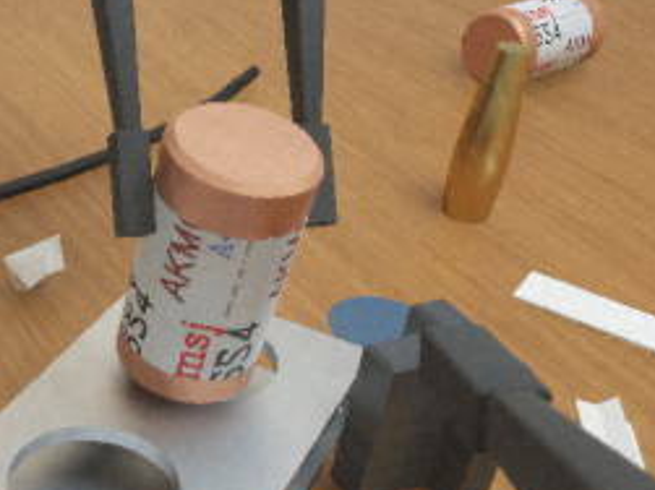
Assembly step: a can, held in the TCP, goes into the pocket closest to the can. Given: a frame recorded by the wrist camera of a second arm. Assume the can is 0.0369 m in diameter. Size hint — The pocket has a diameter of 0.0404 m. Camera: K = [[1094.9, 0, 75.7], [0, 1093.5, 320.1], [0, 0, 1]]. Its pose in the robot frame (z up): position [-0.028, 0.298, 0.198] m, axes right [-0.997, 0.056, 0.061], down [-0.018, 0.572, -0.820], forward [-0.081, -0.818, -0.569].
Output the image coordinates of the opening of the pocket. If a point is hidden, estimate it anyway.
(203, 354)

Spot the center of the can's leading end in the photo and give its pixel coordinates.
(183, 357)

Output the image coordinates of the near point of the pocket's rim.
(197, 399)

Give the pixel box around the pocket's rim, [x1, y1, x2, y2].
[129, 312, 278, 401]

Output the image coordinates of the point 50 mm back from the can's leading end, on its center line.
(227, 206)

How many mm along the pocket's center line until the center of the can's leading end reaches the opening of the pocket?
3 mm

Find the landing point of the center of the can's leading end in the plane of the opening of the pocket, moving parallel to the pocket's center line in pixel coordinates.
(181, 365)

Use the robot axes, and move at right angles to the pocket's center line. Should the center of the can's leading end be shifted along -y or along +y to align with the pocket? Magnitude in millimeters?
-y, 5 mm

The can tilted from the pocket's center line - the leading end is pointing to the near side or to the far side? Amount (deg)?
Far side, 6 degrees

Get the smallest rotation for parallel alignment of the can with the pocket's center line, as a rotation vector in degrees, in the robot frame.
[7, 4, 0]

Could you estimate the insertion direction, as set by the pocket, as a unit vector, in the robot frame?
[0.00, 0.00, -1.00]

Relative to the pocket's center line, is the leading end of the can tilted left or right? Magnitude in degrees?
Left, 6 degrees

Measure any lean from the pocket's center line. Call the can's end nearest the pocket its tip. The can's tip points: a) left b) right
a

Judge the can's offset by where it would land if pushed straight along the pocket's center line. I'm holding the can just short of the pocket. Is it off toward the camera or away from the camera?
It's off toward the camera.

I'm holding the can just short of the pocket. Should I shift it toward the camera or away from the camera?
I should shift it away from the camera.
